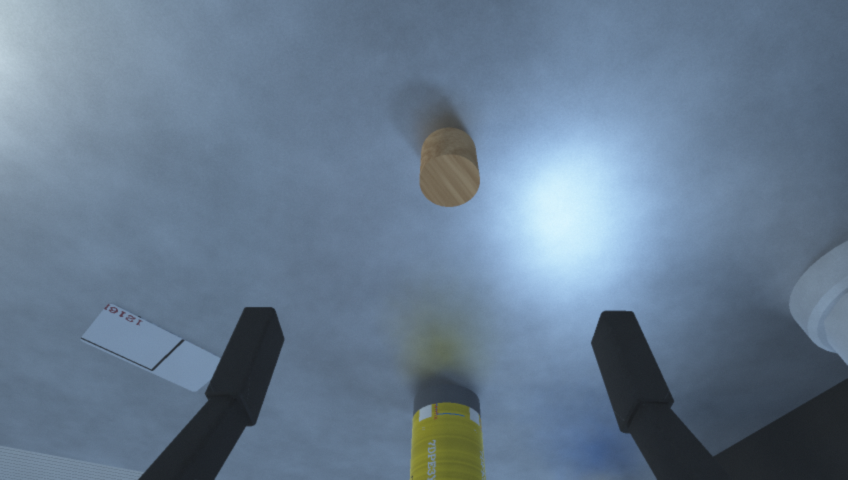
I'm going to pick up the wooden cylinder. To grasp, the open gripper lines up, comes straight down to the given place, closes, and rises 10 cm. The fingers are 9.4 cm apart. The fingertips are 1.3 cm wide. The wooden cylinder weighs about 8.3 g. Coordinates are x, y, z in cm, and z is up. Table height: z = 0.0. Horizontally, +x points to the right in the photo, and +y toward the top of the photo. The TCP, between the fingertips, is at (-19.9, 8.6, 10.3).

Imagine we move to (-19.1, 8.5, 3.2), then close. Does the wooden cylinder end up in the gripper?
No

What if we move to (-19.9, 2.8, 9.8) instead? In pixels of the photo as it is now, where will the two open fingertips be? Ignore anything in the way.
(313, 413) and (556, 417)

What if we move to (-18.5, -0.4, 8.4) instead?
(360, 422) and (566, 425)

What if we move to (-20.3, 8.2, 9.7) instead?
(275, 316) and (574, 319)

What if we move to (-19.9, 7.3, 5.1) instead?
(322, 247) and (552, 248)

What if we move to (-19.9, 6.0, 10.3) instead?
(296, 374) and (576, 379)

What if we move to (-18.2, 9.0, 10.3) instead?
(333, 316) and (656, 319)
